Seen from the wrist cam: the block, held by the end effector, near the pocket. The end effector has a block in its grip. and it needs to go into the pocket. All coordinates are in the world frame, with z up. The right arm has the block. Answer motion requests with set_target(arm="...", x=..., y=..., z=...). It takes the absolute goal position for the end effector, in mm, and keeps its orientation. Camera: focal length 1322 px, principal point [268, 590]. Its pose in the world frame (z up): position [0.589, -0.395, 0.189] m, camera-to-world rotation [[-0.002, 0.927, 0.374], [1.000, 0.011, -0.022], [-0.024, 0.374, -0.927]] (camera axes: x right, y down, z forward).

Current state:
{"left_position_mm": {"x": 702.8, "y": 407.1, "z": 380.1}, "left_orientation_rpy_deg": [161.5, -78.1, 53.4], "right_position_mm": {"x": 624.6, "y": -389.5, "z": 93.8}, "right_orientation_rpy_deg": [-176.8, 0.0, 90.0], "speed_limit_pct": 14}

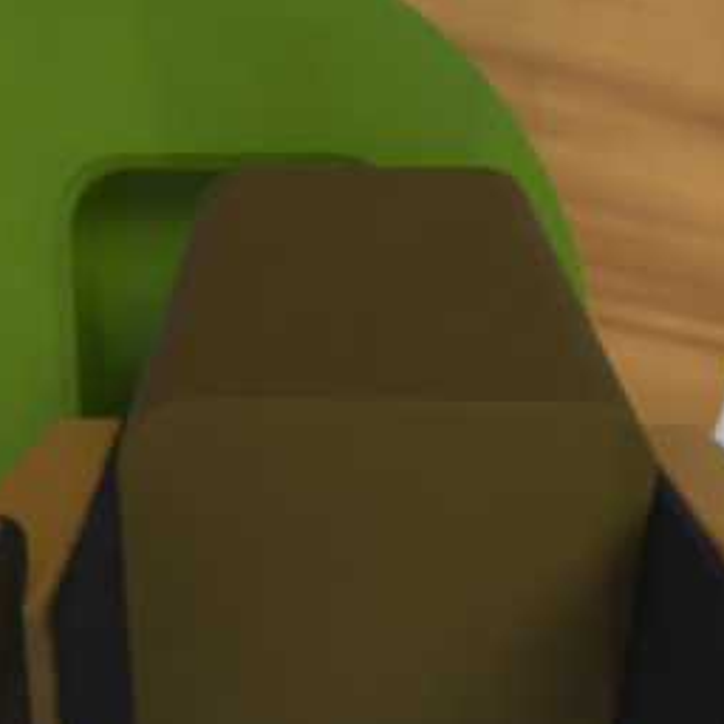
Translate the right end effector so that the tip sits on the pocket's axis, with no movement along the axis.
set_target(arm="right", x=629.0, y=-404.7, z=93.8)
